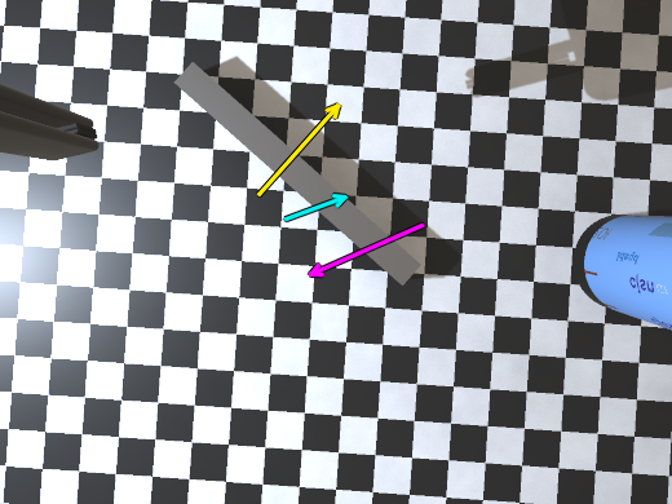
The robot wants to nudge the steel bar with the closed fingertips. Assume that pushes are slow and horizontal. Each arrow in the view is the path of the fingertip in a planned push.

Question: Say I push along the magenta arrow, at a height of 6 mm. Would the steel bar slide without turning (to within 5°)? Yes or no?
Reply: No

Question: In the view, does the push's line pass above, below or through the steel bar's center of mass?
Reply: Below it

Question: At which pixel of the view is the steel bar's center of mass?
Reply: (297, 174)

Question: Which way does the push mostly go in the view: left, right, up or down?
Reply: left
